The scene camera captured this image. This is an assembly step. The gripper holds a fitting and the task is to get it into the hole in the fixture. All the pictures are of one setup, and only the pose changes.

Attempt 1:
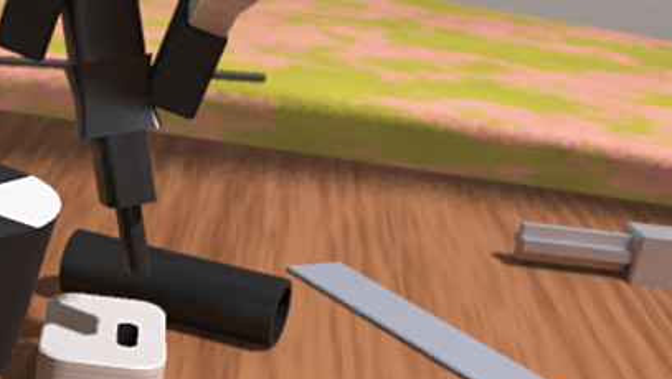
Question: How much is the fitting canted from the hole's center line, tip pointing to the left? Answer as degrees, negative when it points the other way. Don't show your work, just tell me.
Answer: -15.6
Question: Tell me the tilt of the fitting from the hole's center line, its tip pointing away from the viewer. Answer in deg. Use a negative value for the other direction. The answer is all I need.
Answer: -11.2
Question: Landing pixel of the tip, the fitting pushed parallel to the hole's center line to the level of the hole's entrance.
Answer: (128, 338)

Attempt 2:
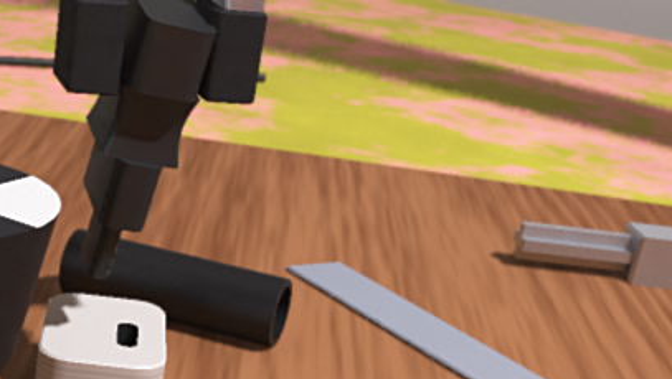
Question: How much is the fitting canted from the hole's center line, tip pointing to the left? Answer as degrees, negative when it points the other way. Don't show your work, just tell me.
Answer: 9.6
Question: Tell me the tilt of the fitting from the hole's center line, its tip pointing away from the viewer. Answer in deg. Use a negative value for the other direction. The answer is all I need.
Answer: 6.3
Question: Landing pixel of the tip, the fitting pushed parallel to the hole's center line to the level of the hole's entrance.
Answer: (87, 322)

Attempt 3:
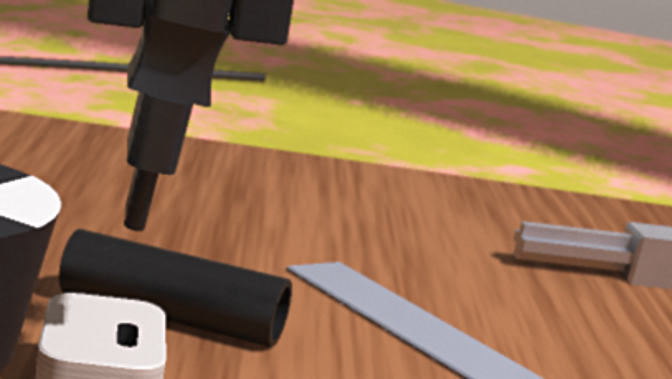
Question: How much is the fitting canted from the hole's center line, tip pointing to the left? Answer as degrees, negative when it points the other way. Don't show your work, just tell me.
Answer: 6.8
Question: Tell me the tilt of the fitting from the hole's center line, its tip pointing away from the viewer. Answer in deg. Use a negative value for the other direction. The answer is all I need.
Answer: 2.2
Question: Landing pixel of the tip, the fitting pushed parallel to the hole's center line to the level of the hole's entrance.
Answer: (119, 335)

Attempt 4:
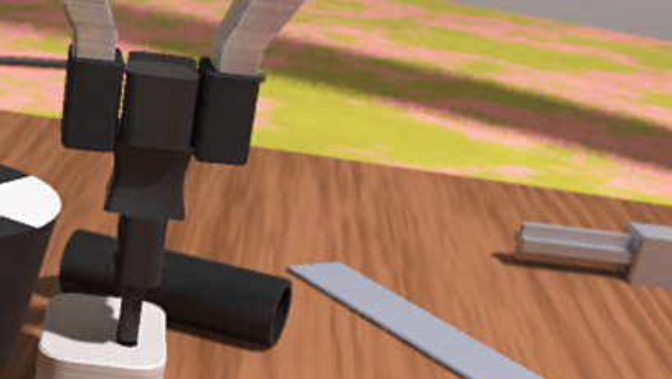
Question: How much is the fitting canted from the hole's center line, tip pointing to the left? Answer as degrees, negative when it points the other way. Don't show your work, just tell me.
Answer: 0.2
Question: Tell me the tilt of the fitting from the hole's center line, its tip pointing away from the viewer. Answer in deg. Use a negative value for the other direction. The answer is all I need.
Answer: 0.0
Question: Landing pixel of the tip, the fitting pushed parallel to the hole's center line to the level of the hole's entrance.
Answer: (127, 334)
